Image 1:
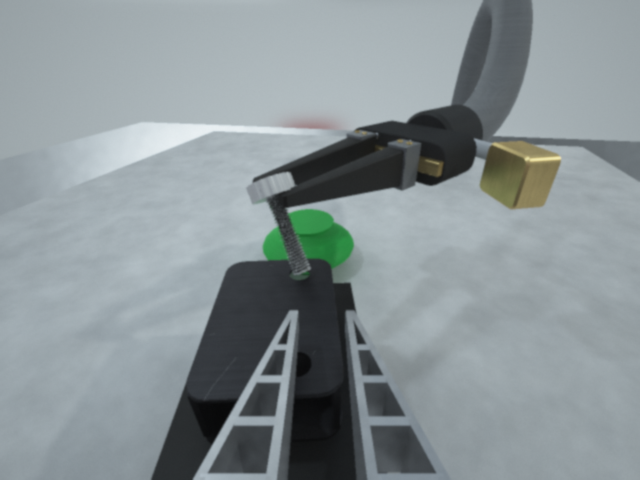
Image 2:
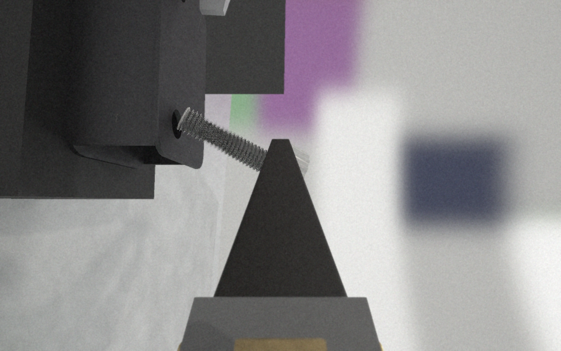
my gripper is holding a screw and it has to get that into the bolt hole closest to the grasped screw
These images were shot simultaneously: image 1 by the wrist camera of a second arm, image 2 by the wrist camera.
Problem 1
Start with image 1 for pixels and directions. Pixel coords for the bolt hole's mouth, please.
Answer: (299,273)
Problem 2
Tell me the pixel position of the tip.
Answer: (302,271)
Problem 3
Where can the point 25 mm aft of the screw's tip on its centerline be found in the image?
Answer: (288,234)
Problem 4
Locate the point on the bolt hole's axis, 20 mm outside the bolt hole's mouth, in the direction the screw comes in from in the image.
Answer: (297,247)
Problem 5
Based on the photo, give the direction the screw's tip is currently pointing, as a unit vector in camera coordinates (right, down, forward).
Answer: [0.34, 0.94, 0.08]
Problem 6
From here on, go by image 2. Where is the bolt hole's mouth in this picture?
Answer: (177,124)
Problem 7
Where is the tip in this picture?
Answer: (182,117)
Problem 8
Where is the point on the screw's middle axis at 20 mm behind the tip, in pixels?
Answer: (222,139)
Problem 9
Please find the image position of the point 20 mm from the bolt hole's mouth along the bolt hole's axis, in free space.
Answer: (220,124)
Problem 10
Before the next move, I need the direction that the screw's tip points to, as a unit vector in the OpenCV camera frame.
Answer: [-0.85, -0.46, -0.27]
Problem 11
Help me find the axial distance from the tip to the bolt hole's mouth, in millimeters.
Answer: 3.0
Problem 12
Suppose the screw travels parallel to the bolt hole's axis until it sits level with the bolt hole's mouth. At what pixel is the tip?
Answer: (175,117)
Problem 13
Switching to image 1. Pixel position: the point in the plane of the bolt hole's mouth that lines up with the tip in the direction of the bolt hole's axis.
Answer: (302,275)
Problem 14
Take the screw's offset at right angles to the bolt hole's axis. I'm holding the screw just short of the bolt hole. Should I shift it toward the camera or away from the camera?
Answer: I should shift it away from the camera.
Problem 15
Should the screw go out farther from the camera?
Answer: Yes
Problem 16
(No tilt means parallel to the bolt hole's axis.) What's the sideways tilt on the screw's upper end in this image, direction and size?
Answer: Left, 16°
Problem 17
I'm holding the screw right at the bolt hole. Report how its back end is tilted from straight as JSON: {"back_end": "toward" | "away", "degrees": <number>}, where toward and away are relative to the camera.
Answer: {"back_end": "away", "degrees": 28}
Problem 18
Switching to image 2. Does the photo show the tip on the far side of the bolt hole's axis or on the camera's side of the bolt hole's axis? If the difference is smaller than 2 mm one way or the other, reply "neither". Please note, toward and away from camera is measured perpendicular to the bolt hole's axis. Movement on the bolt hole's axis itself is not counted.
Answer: neither
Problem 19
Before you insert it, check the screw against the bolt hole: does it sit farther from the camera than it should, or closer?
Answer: Closer
